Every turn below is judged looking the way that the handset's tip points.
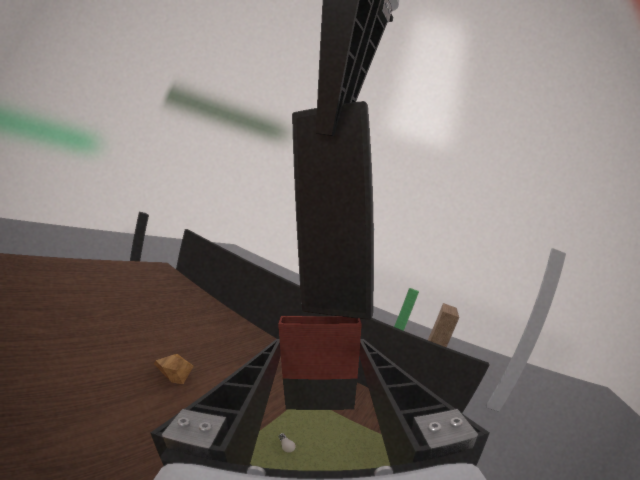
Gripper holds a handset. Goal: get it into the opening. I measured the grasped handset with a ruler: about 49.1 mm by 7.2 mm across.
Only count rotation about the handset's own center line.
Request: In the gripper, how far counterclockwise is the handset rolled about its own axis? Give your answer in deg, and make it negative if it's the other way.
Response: 5.7
